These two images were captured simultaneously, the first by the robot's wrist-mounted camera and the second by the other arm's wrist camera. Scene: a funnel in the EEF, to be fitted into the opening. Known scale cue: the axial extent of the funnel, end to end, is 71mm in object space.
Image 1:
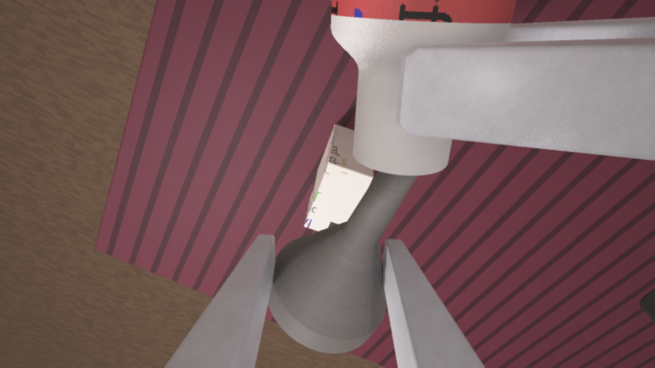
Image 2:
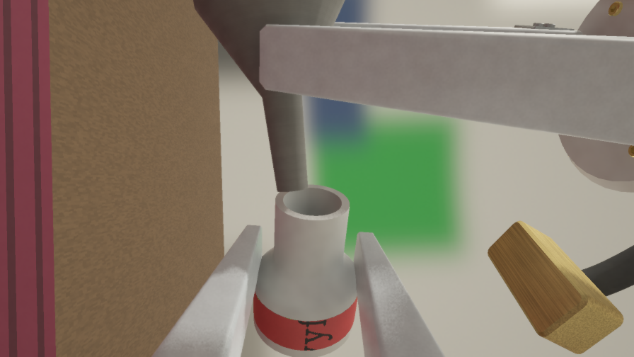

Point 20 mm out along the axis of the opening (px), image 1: (391, 215)
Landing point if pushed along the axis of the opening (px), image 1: (406, 147)

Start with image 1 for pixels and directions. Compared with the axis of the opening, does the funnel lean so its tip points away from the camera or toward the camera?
Toward

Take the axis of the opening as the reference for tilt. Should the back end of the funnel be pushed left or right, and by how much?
Right, 21°

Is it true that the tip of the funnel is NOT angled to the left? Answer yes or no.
yes
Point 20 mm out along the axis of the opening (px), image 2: (316, 148)
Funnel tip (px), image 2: (292, 189)
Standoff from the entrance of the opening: 5.6 mm
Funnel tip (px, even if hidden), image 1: (403, 164)
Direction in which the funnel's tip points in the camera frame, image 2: [0.11, 0.99, 0.09]
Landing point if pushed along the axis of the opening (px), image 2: (291, 203)

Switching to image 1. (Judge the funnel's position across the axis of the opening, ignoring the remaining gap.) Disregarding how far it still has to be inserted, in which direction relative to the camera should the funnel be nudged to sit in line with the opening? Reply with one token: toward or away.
toward

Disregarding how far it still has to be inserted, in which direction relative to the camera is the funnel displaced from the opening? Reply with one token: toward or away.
away
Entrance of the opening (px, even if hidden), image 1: (399, 155)
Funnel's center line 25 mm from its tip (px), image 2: (284, 116)
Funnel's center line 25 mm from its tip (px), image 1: (369, 219)
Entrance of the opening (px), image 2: (312, 200)

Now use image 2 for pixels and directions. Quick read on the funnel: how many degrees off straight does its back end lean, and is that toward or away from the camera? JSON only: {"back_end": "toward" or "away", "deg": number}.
{"back_end": "away", "deg": 20}

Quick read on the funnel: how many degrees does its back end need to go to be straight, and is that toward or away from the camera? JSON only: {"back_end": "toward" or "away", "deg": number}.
{"back_end": "toward", "deg": 20}
